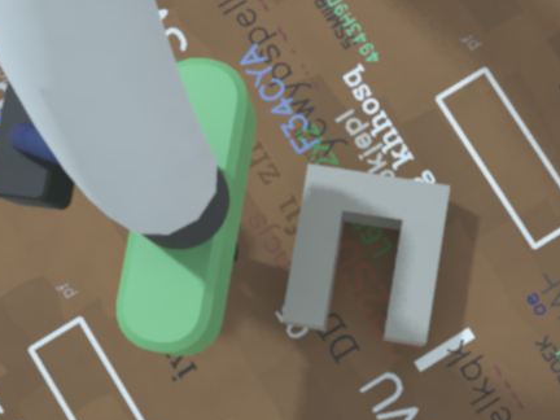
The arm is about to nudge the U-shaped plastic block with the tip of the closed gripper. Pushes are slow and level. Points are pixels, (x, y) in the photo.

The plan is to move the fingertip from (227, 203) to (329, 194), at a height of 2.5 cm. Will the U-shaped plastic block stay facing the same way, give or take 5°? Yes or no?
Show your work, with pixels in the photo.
In the photo, it goes mostly right.
The center of mass is at (367, 247).
The push's line passes above the center of mass.
Pushing right, above the center of mass, turns it clockwise.
Answer: No
